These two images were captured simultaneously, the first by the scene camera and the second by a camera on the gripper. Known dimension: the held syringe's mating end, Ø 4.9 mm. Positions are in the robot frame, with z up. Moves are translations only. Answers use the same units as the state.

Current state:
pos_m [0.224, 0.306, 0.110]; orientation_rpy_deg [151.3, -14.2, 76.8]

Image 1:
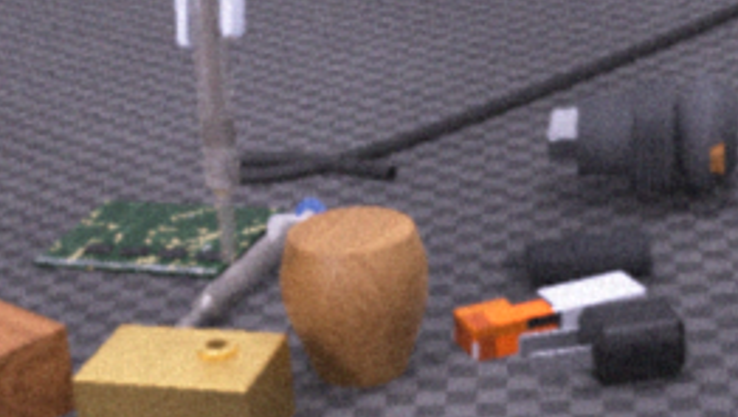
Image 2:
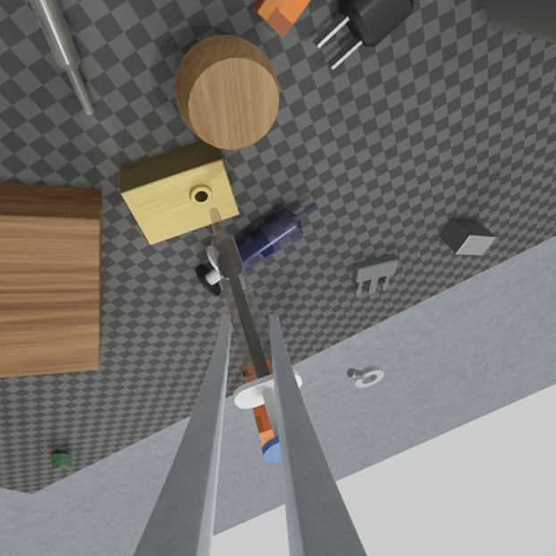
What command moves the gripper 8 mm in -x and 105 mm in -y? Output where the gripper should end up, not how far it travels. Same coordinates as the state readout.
[0.216, 0.201, 0.110]
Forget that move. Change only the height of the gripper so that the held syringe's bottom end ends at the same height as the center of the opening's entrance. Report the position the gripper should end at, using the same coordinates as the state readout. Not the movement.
[0.224, 0.306, 0.088]
